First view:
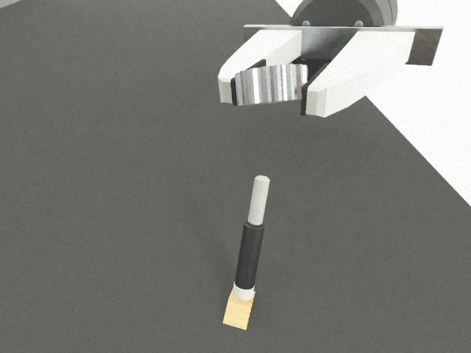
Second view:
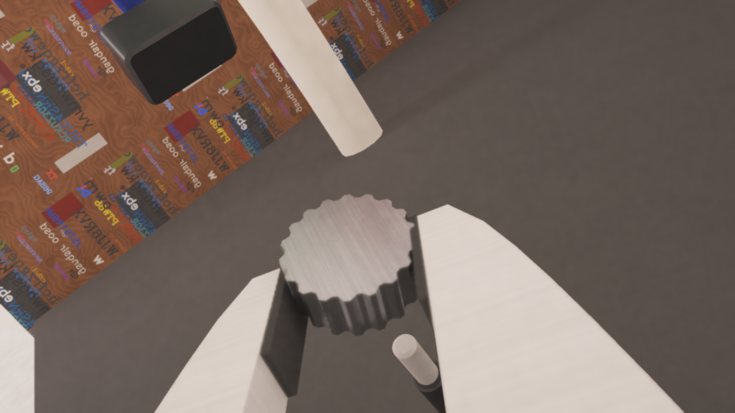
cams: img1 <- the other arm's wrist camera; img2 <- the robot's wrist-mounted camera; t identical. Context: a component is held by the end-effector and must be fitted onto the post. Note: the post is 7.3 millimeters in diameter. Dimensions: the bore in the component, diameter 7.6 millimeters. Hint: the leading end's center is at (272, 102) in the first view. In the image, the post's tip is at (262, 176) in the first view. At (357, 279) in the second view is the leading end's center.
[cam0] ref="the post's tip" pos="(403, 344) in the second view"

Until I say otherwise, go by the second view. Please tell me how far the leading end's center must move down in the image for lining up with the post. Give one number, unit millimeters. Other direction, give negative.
+2.6
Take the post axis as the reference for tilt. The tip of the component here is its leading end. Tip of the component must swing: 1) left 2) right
2
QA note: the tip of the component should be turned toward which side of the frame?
Right
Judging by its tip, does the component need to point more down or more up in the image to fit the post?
up
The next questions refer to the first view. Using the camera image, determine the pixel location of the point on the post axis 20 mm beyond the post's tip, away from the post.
(269, 135)
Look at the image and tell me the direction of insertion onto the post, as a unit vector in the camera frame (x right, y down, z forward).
[-0.15, 0.96, 0.22]
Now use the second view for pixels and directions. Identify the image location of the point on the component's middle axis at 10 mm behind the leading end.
(350, 253)
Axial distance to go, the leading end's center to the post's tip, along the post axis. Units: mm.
35.0 mm
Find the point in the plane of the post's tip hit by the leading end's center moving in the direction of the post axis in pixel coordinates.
(402, 336)
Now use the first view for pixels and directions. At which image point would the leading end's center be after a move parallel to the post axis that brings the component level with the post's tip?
(259, 177)
